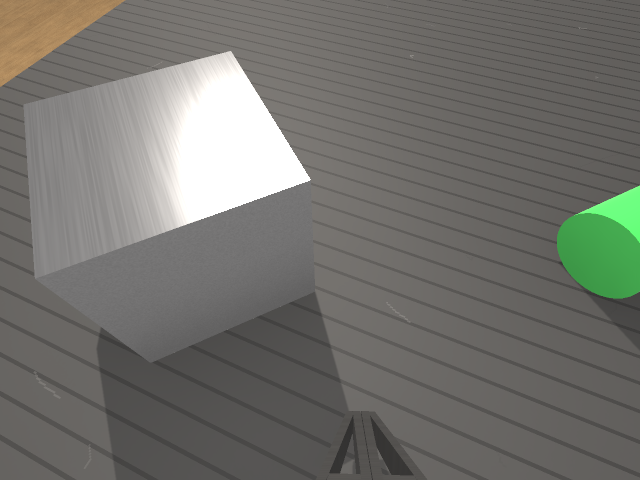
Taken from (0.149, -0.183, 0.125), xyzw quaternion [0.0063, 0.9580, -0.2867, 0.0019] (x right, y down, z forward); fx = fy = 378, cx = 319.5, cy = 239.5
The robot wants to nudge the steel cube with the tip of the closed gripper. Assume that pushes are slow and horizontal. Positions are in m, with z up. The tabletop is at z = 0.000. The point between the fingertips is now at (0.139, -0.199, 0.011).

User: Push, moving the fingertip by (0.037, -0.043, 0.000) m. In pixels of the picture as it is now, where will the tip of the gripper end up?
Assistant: (242, 282)

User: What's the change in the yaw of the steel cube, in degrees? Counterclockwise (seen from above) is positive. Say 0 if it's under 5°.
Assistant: 0
